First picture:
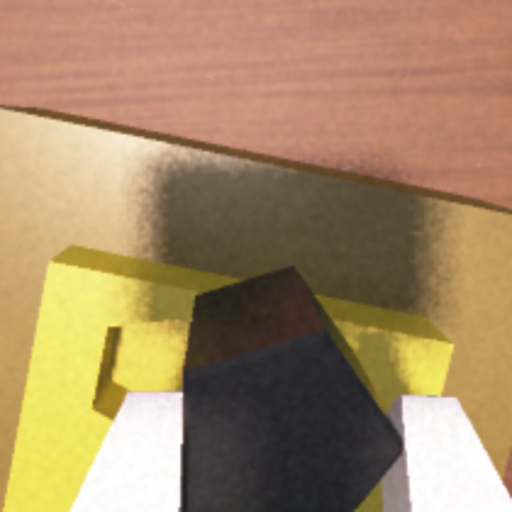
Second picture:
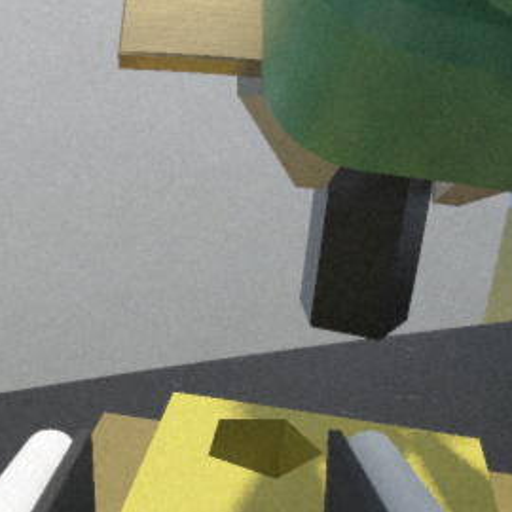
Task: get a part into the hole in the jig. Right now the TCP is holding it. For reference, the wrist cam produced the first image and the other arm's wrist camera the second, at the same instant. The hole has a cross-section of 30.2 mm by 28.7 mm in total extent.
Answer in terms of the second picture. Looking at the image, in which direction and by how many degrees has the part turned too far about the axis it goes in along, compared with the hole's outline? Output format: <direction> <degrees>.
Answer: counterclockwise 11
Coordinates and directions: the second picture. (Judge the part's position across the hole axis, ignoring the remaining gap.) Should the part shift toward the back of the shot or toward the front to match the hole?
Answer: Toward the front
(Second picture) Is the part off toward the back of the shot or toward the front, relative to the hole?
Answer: Toward the back
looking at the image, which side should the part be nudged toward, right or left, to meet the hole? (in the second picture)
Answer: left
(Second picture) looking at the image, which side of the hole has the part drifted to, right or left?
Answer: right
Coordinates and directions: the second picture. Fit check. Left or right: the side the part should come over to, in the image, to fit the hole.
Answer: Left
